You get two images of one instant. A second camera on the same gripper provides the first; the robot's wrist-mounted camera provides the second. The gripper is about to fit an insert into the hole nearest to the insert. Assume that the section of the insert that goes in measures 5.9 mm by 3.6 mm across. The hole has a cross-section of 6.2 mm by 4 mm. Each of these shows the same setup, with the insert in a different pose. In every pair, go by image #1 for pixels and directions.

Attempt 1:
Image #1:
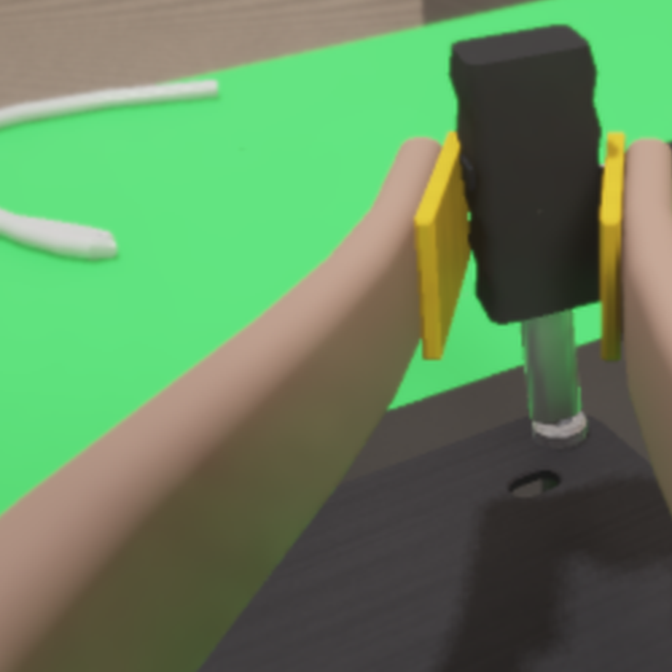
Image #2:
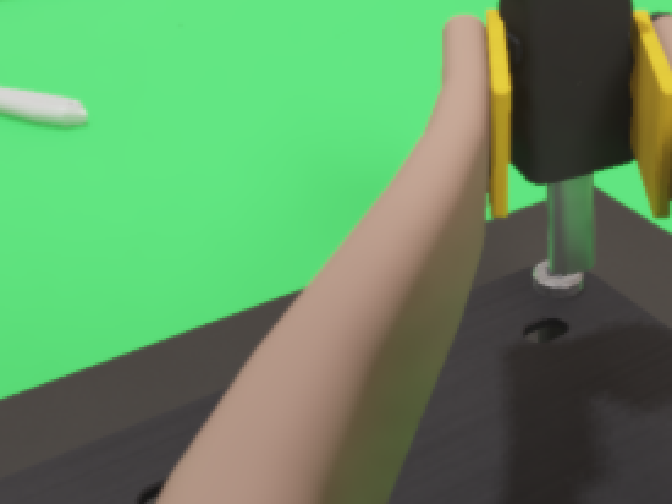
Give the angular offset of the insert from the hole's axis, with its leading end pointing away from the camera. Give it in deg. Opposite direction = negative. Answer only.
0

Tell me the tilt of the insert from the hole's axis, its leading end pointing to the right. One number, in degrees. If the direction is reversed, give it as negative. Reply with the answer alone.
3

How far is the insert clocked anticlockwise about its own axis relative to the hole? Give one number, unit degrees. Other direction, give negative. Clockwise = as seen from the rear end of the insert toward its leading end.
-13

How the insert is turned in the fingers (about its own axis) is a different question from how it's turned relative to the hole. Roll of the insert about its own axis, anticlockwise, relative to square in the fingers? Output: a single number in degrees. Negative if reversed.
21

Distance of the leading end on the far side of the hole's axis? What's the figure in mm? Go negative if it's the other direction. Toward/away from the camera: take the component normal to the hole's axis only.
-2
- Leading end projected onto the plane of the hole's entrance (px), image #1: x=558, y=492

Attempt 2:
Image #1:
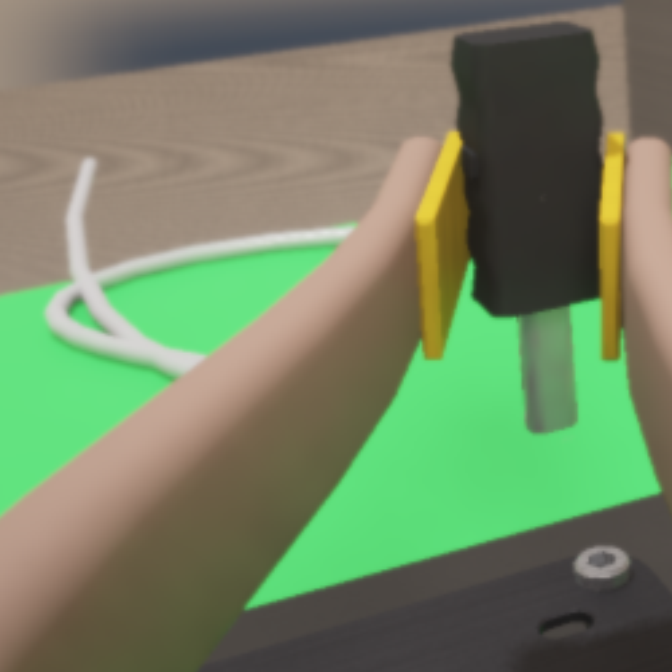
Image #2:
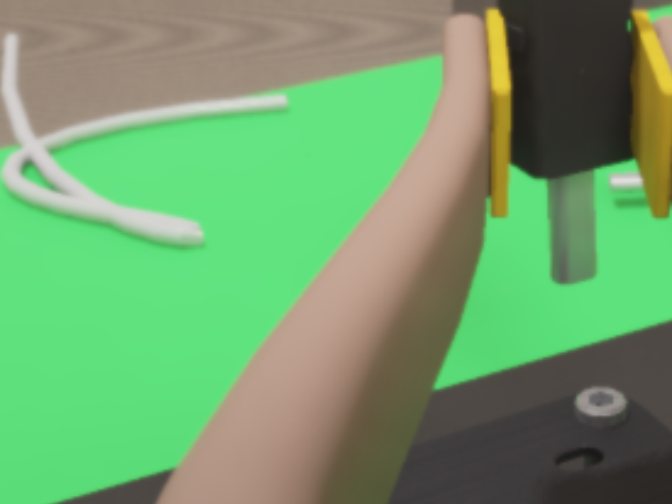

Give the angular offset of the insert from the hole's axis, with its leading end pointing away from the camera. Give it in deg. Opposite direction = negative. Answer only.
0

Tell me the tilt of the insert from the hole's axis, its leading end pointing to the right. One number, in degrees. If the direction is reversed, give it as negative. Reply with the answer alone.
0

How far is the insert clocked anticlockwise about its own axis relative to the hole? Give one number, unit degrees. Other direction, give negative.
0

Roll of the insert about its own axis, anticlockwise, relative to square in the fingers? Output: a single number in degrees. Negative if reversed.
25

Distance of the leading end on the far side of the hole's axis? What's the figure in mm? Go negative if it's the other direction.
0
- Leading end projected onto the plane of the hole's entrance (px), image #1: x=566, y=622

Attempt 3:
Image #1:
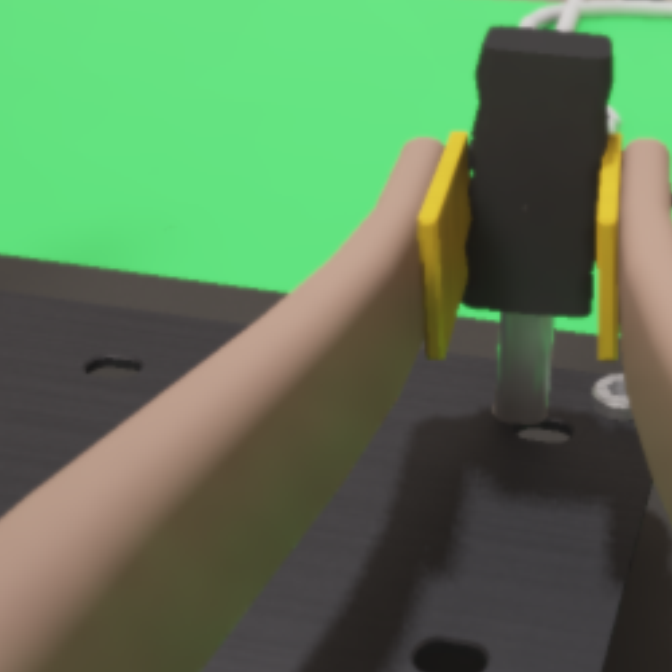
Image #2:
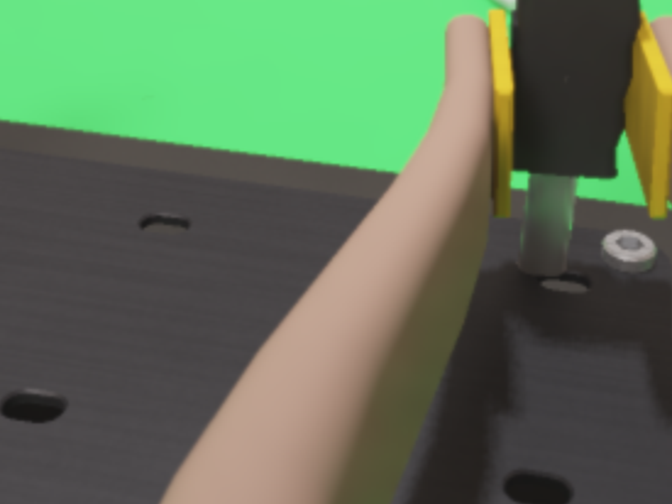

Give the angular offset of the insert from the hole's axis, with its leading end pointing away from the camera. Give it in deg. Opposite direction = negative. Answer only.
-2

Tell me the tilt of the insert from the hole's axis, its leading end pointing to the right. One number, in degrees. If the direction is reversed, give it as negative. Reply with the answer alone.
-2

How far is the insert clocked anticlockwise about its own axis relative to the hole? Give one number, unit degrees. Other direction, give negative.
9

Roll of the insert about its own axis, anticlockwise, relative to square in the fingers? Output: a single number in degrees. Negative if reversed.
0

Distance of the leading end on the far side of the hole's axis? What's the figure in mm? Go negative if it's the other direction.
2
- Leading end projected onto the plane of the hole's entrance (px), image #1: x=520, y=417
